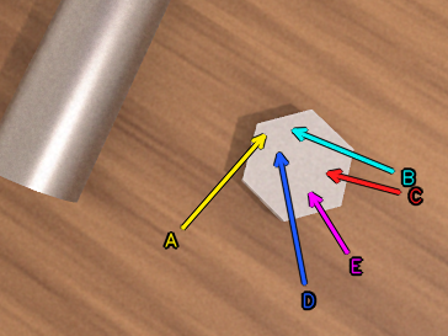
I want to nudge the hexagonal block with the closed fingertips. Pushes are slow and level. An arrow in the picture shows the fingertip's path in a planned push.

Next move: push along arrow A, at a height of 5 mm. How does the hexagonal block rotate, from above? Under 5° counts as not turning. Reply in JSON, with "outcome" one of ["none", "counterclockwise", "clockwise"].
{"outcome": "clockwise"}
